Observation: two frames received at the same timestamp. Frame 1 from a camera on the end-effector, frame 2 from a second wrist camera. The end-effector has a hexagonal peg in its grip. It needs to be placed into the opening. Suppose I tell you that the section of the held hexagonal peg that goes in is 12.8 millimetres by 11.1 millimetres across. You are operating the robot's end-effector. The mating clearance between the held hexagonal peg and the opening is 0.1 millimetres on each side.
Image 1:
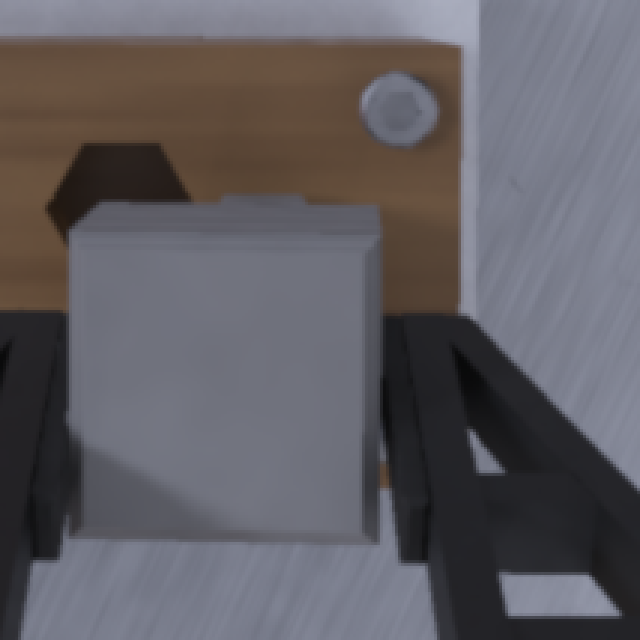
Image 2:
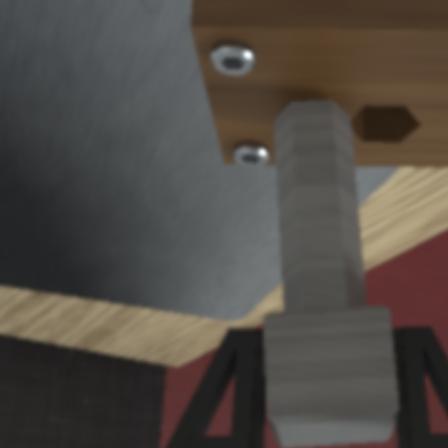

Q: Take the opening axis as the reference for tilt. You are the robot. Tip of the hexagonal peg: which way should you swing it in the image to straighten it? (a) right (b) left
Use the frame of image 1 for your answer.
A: b
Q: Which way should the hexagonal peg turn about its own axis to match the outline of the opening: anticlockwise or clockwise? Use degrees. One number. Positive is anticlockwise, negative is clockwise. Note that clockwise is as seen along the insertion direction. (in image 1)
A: 0
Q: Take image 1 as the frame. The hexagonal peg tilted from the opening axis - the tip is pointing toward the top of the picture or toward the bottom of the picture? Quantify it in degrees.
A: 0°
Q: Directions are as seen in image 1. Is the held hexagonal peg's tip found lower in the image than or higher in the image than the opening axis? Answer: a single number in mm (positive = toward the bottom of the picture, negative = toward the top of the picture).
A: 4
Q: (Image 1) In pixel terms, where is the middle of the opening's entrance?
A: [121, 209]
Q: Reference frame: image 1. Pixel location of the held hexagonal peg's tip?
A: [262, 260]
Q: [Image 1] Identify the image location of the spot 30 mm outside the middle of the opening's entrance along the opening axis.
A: [105, 257]
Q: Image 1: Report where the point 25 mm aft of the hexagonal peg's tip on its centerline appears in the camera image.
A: [247, 310]
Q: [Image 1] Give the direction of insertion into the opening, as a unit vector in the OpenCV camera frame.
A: [-0.02, -0.04, 1.00]
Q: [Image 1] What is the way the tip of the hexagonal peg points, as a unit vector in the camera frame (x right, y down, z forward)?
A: [0.06, -0.05, 1.00]
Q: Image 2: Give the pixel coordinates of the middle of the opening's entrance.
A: [383, 124]
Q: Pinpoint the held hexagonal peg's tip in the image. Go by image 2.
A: [312, 121]
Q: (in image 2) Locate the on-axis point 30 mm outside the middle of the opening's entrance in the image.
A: [384, 288]
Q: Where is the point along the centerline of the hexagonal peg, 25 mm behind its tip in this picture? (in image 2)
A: [322, 260]
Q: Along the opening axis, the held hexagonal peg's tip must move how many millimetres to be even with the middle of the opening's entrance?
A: 2 mm
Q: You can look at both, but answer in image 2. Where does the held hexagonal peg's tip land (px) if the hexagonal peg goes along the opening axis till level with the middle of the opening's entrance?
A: [312, 109]
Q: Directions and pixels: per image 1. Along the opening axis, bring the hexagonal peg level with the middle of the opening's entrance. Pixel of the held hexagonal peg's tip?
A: [261, 256]
